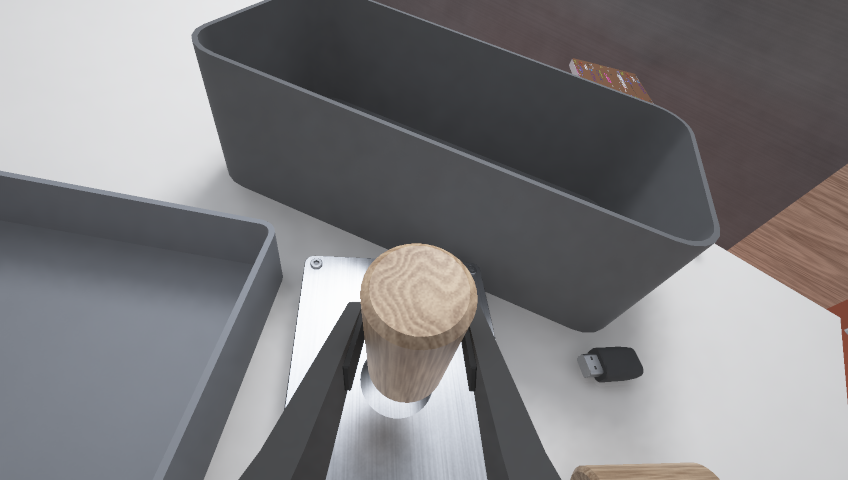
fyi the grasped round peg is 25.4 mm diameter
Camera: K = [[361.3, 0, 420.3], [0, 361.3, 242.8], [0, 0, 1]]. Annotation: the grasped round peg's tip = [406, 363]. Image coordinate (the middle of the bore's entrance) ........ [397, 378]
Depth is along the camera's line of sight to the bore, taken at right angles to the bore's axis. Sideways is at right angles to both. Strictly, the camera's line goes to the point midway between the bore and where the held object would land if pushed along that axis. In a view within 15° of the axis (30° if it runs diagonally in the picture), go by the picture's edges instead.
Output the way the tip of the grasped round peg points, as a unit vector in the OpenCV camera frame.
[-0.09, 0.57, 0.82]
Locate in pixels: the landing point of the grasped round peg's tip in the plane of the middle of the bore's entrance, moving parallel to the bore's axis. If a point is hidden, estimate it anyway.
[395, 387]
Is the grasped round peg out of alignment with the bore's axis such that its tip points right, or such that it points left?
Right
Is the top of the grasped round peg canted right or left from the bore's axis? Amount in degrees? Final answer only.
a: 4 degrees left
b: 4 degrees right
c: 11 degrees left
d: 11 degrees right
a
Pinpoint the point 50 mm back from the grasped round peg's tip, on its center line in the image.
[418, 297]
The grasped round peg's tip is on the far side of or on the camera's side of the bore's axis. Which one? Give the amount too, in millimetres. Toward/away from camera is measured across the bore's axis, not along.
Camera's side, 3.5 mm
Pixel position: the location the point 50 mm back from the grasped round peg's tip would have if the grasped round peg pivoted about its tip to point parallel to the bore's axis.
[440, 284]
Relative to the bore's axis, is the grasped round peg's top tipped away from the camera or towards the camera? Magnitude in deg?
Towards, 6 degrees
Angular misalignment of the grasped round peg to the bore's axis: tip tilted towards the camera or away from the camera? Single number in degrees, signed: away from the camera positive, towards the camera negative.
6
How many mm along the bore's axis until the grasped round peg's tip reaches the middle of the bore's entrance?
25.5 mm
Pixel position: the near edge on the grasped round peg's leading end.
[392, 394]
